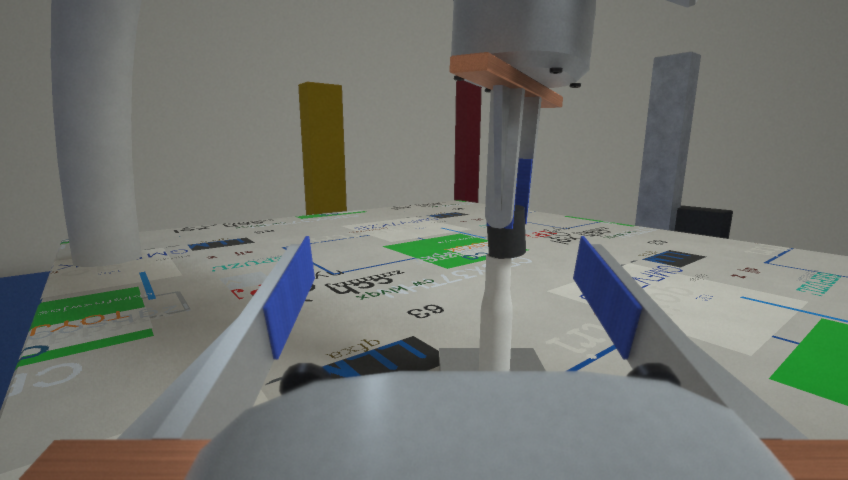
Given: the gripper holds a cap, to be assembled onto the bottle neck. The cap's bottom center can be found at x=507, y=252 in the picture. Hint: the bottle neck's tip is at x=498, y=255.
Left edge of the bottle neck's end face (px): x=486, y=254
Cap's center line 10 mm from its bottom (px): x=506, y=233
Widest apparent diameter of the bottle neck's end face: 25 px
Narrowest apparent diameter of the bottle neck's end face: 6 px
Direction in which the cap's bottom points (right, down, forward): [0.12, 0.95, 0.29]
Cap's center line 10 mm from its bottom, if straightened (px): x=508, y=232
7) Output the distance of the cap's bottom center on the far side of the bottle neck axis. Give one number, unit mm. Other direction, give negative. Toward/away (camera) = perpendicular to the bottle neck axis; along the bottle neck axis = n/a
1.0
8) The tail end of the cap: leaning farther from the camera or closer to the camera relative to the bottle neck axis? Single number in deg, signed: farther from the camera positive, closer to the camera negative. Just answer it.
-6
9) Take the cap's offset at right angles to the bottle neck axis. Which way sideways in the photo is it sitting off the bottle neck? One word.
right
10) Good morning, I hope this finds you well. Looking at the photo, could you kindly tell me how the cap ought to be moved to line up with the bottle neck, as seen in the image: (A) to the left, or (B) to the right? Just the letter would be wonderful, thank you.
A
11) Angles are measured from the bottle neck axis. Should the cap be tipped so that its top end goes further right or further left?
right
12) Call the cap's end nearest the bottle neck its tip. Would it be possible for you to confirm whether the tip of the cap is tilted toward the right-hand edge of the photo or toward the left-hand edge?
It is tilted toward the right-hand edge.
